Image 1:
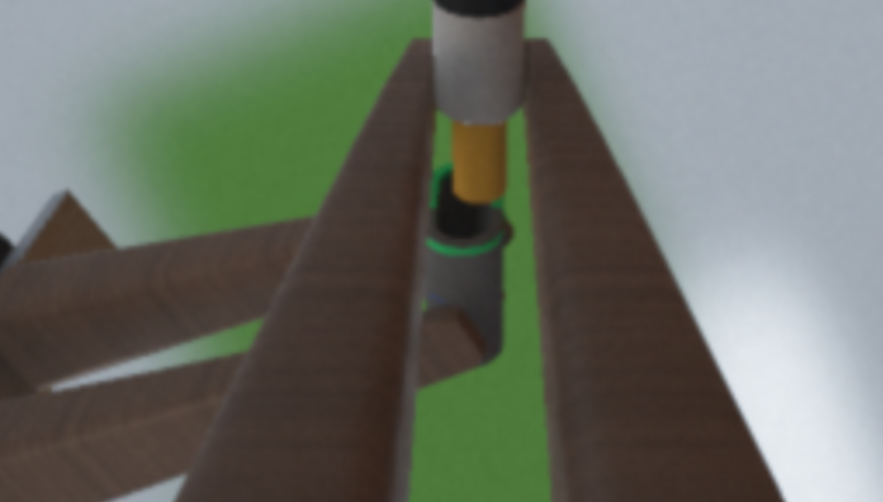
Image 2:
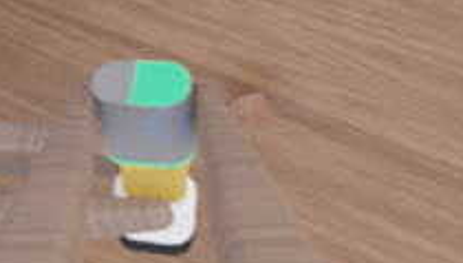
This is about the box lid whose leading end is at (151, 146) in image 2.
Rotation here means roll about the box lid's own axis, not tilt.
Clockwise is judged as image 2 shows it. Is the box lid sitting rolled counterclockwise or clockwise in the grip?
clockwise
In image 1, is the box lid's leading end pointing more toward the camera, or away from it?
toward
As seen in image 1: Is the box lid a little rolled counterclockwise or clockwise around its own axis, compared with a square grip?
counterclockwise
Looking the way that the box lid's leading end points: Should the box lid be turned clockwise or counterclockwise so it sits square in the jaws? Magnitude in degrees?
counterclockwise, 10°
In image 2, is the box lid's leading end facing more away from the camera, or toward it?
away
